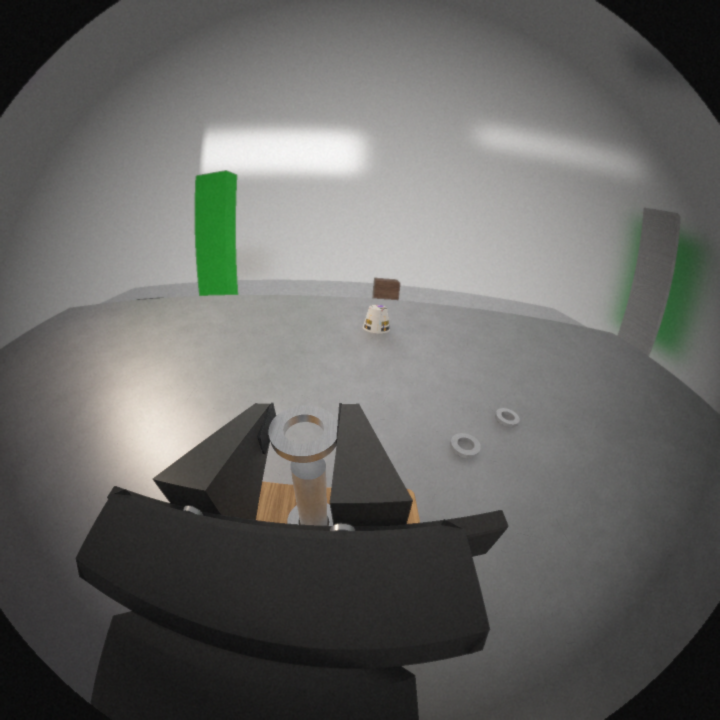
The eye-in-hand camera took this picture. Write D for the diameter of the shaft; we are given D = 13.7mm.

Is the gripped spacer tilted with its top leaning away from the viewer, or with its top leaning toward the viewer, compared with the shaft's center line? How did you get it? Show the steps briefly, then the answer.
If it were straight, the gripped spacer would be seen about 46° from end-on
It's seen about 43° from end-on
Its top leans 46 - 43 = 3° toward the viewer, so its leading end points away from the viewer
Answer: Toward
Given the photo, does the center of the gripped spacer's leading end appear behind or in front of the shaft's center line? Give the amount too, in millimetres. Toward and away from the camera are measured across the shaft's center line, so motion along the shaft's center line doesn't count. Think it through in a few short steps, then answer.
Leading end at [304, 435], shaft at [308, 465]
Gap along the axis ≈ 7.9 mm
Pushed straight on, it lands at [305, 449]
Its miss has a component of 15.8 px away from the viewer
Scale that way ≈ 1.87 px/mm
Offset = 15.8 / 1.87 = 8.4 mm
Answer: Behind, 8.4 mm
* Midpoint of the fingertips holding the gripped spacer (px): [306, 411]
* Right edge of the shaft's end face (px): [325, 464]
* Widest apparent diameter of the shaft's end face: 36 px
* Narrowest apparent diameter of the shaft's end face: 27 px
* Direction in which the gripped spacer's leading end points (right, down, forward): [-0.04, 0.85, 0.53]
